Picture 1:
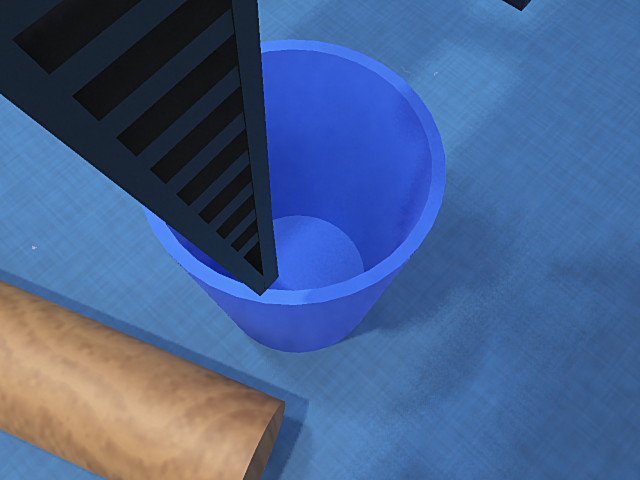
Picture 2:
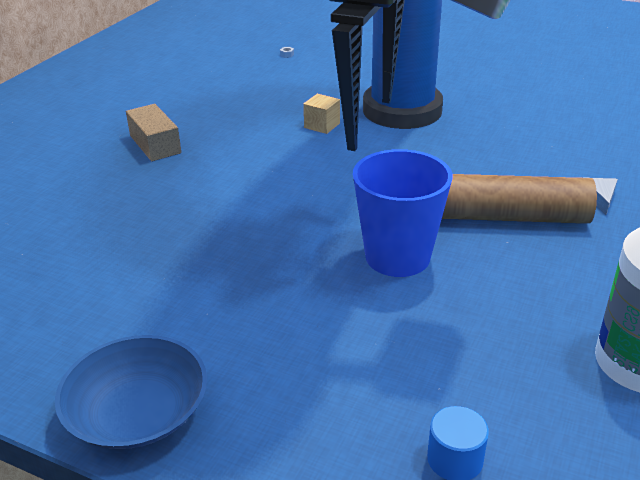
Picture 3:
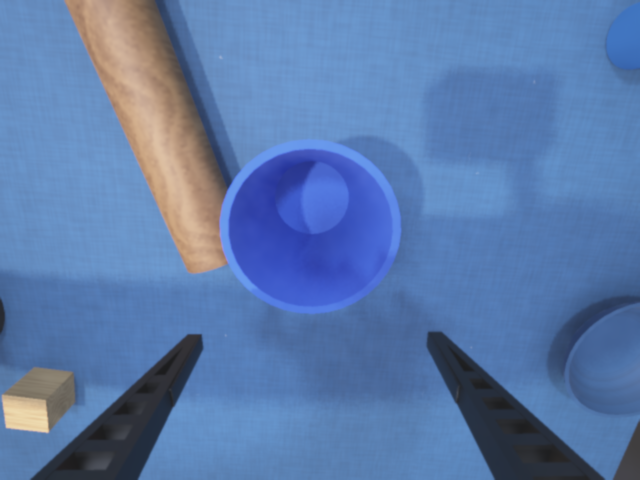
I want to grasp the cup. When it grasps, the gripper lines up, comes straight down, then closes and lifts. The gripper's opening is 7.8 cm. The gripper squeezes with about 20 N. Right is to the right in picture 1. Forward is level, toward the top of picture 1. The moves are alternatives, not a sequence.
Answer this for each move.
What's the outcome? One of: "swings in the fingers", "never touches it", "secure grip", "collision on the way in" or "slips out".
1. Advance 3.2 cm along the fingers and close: never touches it
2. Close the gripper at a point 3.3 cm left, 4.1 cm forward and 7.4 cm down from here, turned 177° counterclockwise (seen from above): collision on the way in
